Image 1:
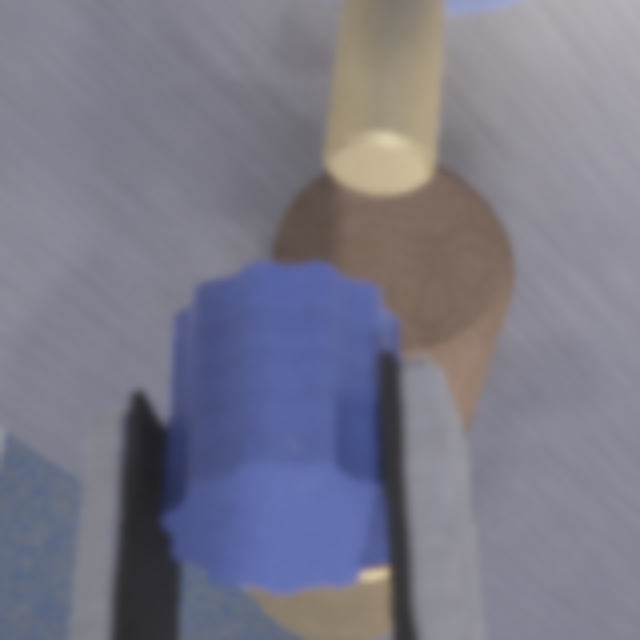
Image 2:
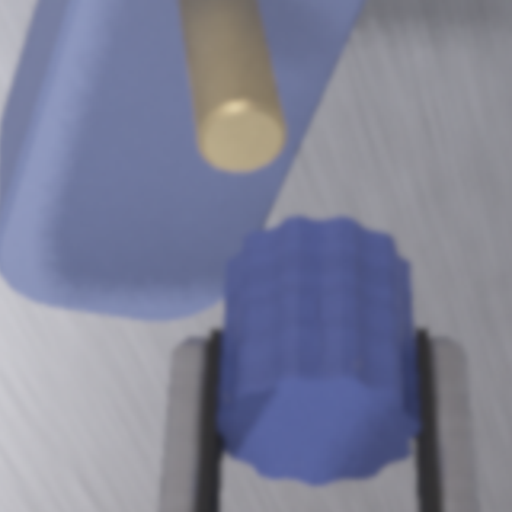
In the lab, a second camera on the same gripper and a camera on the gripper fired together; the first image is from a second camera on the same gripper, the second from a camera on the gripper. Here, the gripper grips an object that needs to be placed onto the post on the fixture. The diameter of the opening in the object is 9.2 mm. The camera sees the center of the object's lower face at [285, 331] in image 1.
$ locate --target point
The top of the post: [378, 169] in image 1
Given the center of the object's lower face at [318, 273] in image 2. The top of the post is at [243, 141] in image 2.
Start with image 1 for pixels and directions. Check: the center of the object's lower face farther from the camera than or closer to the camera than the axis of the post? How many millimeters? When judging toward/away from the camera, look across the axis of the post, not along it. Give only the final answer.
closer, 2 mm
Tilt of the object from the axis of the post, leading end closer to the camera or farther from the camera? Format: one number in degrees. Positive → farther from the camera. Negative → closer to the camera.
+11
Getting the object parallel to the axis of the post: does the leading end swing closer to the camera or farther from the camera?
closer
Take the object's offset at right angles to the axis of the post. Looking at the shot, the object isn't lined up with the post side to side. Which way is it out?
Left
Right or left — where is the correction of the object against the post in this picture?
Right
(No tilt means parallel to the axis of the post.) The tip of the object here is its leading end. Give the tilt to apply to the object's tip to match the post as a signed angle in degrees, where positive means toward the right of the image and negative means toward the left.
+6°
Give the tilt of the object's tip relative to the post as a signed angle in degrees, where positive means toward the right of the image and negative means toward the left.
-6°
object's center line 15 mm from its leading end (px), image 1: [286, 513]
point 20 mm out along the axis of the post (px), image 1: [356, 403]
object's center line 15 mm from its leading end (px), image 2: [318, 419]
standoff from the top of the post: 16 mm
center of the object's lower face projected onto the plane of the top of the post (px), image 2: [293, 161]
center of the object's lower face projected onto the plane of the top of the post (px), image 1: [308, 150]
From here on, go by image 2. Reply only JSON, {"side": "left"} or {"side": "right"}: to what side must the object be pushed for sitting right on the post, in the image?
{"side": "left"}
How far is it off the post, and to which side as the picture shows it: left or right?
4 mm to the right
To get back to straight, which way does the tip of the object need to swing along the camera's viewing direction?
Away from the camera
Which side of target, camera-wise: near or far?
Far.
